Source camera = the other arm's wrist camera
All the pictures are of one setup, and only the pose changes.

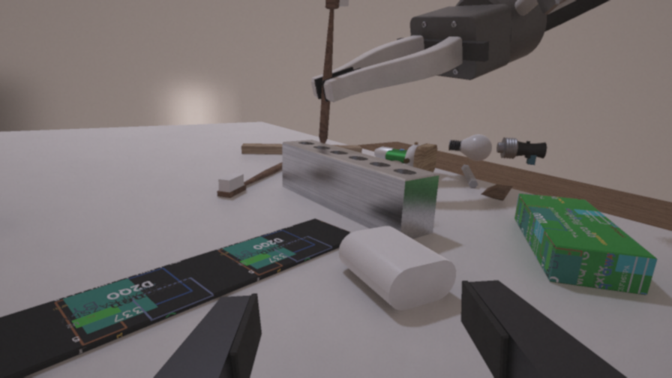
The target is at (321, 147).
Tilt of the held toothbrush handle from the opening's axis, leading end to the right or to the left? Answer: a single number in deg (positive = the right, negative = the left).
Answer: -2
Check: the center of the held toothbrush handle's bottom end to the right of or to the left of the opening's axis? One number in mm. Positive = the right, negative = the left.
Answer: 1
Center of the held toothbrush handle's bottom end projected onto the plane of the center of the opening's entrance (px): (322, 144)
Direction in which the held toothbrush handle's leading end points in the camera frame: [-0.08, 0.94, 0.33]

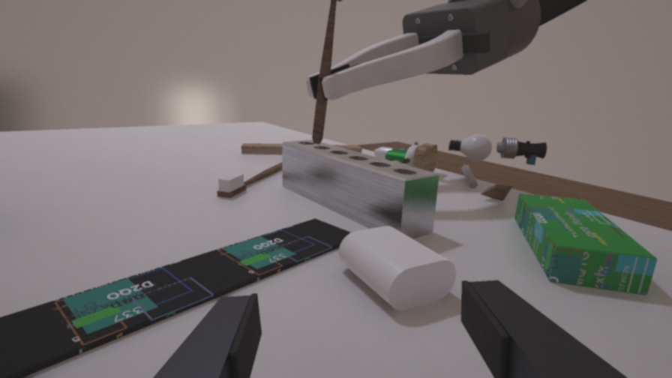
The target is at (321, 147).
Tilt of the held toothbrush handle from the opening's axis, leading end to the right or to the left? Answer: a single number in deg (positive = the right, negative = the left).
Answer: -5
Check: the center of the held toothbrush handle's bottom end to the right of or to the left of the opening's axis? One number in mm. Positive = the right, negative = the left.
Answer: -4
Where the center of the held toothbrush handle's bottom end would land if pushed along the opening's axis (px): (316, 148)
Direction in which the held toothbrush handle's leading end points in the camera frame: [-0.13, 0.90, 0.41]

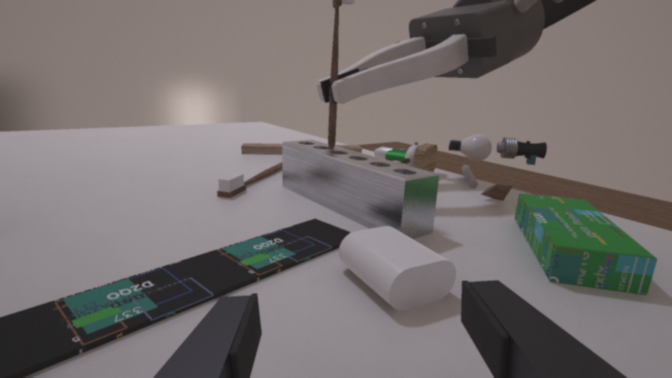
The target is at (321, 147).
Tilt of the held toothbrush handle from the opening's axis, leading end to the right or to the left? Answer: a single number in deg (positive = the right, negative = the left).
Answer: 0
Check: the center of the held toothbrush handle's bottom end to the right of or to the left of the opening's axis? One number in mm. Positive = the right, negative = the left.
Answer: 7
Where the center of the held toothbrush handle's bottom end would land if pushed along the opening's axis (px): (331, 148)
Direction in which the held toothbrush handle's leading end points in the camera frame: [-0.04, 0.96, 0.28]

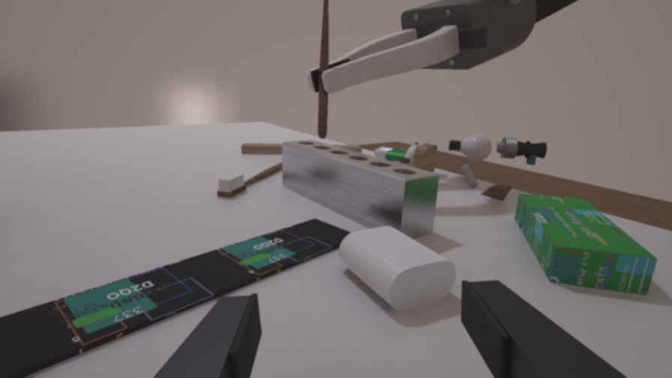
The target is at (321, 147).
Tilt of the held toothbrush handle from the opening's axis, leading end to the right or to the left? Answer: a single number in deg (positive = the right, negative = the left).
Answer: 0
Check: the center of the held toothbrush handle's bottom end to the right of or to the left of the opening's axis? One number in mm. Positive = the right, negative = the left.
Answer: 0
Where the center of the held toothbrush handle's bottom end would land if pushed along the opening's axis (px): (321, 147)
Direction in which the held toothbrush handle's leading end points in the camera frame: [-0.04, 0.96, 0.28]

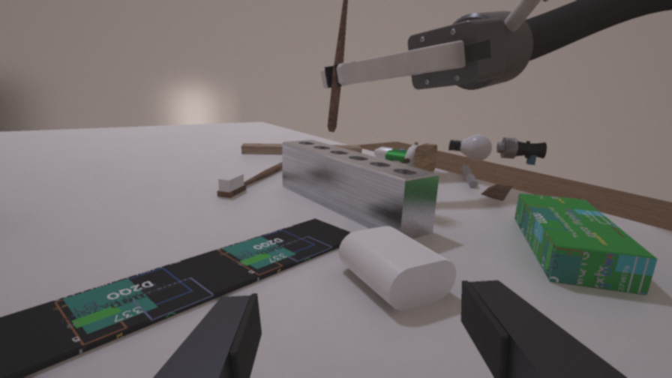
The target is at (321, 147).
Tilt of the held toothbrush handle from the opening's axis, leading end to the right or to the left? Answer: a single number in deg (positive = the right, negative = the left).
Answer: -4
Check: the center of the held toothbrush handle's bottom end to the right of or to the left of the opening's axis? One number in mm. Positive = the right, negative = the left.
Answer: 7
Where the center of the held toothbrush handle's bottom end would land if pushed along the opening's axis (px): (330, 146)
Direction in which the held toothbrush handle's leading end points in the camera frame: [-0.11, 0.97, 0.21]
